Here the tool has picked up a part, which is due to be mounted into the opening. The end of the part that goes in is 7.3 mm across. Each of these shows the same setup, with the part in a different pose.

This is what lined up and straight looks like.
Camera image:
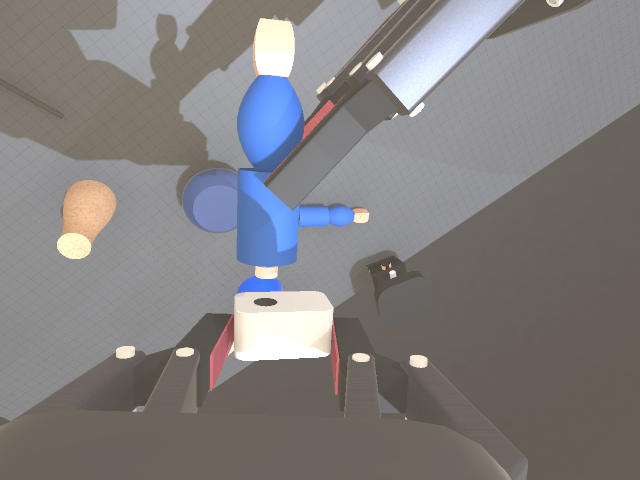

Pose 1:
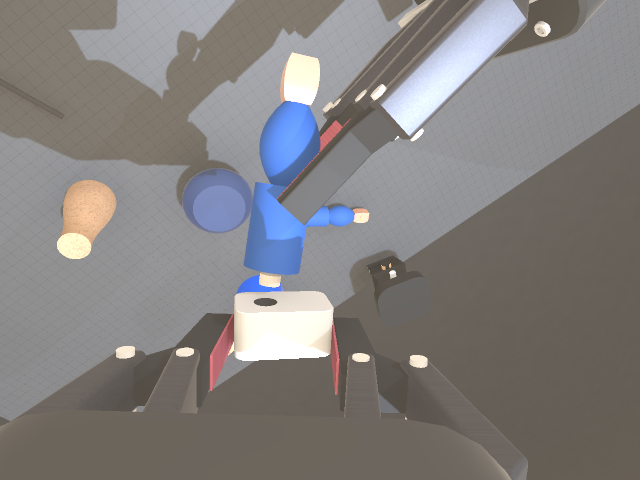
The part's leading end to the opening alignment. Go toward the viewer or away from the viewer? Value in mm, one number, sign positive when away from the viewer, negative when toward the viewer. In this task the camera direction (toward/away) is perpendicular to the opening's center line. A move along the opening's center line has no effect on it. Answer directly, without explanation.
-8

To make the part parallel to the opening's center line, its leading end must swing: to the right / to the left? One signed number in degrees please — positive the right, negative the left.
6.6

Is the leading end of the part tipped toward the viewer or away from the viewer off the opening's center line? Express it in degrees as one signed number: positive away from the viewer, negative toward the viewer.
-5.7
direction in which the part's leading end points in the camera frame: [-0.16, 0.98, 0.10]
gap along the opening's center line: 4 mm

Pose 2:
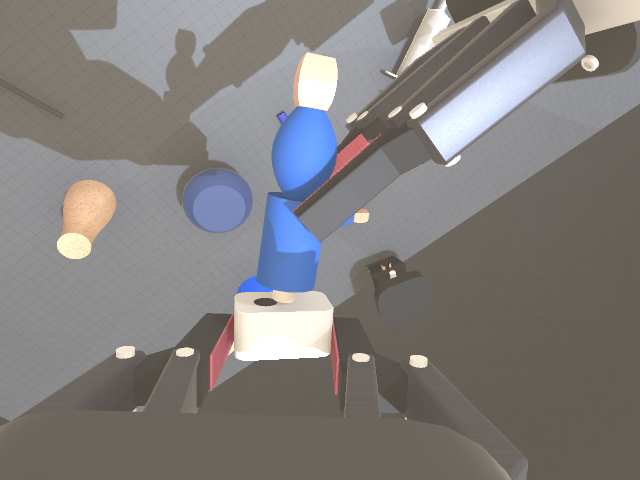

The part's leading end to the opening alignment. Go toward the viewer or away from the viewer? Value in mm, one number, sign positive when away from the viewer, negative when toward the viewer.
0

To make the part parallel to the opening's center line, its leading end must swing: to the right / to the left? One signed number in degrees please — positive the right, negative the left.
5.8

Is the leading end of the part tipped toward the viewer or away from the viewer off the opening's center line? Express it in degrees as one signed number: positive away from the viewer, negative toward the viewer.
0.1
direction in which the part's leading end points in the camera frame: [-0.16, 0.97, 0.20]
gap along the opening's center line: 1 mm

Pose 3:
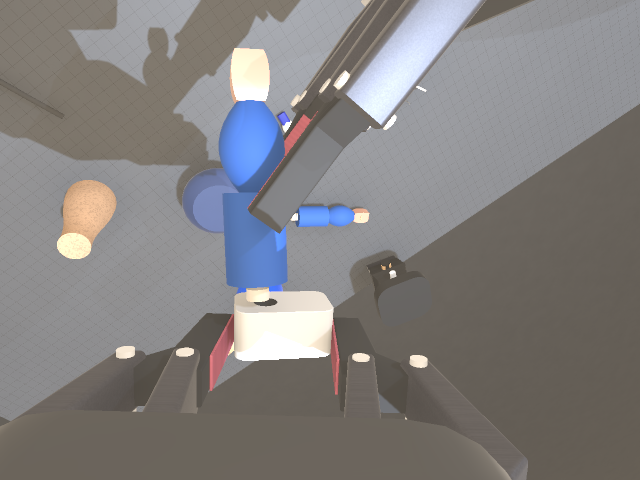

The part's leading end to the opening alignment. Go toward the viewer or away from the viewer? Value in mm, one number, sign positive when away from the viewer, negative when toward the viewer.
4

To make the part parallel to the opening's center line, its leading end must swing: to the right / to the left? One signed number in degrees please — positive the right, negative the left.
-3.8

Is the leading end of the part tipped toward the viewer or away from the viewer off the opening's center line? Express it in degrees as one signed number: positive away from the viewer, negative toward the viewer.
-6.9
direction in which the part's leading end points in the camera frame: [0.03, 0.99, 0.10]
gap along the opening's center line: 2 mm

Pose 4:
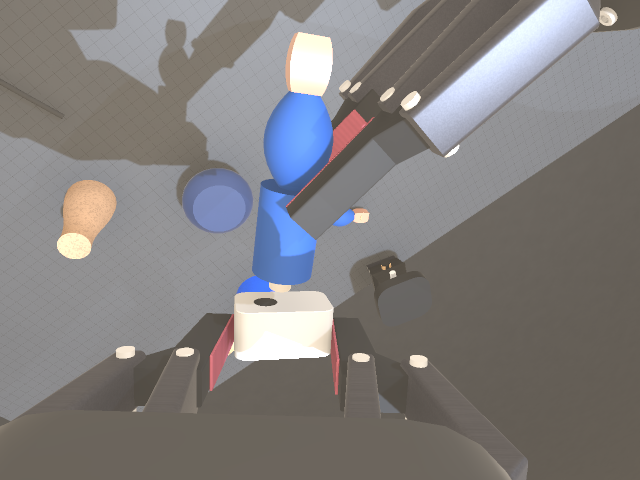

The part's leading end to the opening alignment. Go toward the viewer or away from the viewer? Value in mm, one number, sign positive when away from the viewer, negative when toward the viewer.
0

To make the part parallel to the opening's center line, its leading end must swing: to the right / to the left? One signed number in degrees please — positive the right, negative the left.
4.5

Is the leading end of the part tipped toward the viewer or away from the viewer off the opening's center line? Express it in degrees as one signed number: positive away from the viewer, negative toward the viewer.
8.7
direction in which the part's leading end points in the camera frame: [-0.15, 0.93, 0.35]
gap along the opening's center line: 5 mm

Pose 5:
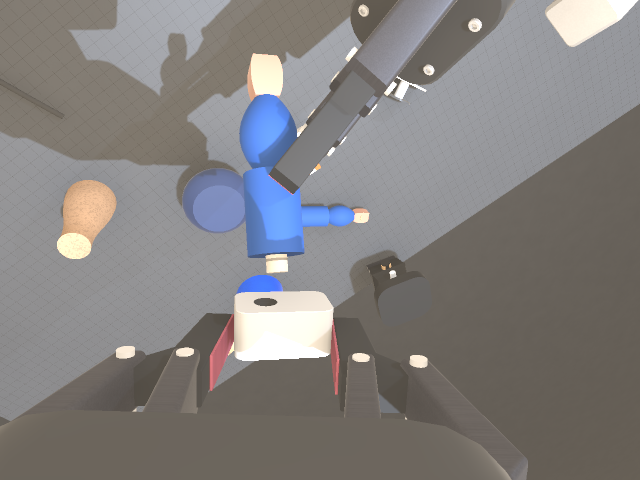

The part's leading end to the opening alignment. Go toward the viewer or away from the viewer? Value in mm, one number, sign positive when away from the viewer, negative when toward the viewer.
-5

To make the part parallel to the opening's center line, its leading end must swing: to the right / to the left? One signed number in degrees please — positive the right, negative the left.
-5.6

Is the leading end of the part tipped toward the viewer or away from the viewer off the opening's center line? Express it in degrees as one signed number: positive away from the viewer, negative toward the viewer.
-19.7
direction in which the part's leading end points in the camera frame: [0.08, 0.99, -0.12]
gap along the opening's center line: 9 mm

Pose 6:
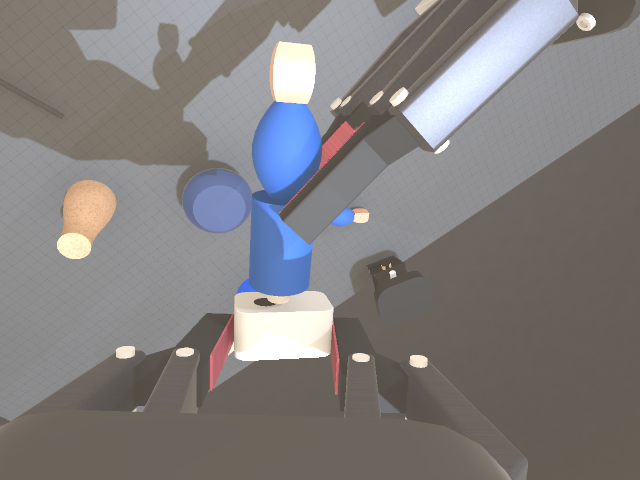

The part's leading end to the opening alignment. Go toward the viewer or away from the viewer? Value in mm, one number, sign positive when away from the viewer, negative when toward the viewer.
2

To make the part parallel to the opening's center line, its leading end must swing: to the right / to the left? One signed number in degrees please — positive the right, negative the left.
1.1

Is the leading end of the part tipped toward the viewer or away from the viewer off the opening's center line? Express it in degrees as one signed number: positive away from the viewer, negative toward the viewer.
7.4
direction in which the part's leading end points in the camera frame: [-0.09, 0.94, 0.34]
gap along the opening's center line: 2 mm

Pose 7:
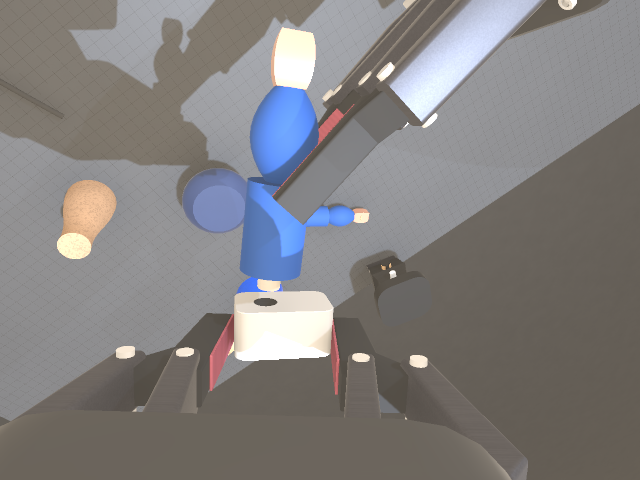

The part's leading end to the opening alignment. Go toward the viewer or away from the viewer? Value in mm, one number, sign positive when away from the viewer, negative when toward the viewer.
3

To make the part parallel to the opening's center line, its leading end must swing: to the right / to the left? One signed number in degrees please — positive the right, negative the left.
4.0

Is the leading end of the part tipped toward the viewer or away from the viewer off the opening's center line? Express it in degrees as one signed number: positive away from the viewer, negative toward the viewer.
2.3
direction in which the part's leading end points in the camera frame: [-0.13, 0.96, 0.24]
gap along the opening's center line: 6 mm
